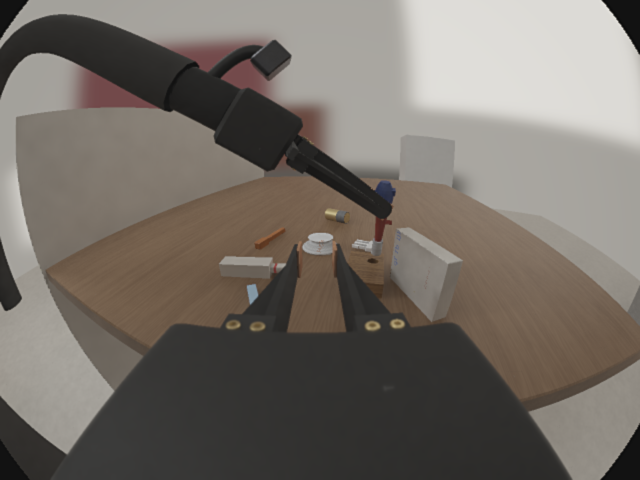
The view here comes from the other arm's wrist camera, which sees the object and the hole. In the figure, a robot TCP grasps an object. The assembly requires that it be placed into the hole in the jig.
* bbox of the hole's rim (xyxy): [367, 258, 378, 263]
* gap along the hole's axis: 9.4 mm
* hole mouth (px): (372, 260)
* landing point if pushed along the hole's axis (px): (375, 260)
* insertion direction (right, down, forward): [0.02, 0.93, 0.37]
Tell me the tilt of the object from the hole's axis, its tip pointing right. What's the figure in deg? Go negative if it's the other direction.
-3
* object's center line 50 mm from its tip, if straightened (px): (379, 215)
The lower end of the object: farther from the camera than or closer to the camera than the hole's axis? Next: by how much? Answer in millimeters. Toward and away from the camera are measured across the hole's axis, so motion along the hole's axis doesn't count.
Hard to tell from this view: somewhere between 0.0 mm and 13.0 mm farther. I'd look again from closer, or from another side.
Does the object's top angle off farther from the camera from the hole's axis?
no
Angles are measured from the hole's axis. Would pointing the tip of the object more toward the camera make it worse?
No
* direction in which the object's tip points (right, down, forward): [0.01, 0.86, 0.51]
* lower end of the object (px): (375, 253)
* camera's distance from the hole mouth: 29.9 cm
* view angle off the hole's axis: 64°
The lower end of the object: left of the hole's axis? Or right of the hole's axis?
right
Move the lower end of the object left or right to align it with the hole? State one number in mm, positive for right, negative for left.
-3.0
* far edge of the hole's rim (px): (373, 258)
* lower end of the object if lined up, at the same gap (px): (373, 254)
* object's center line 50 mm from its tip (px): (381, 217)
